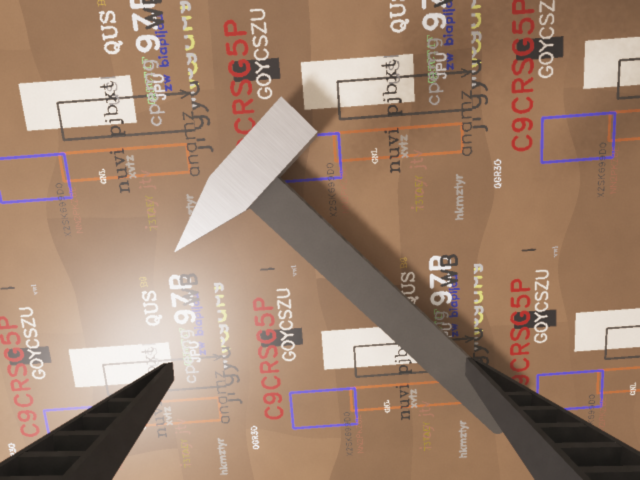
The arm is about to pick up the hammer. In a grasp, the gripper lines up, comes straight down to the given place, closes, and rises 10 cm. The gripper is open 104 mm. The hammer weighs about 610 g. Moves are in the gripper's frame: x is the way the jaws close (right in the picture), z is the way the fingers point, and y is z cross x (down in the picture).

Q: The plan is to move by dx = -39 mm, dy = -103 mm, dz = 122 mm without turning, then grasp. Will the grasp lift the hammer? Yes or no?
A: No
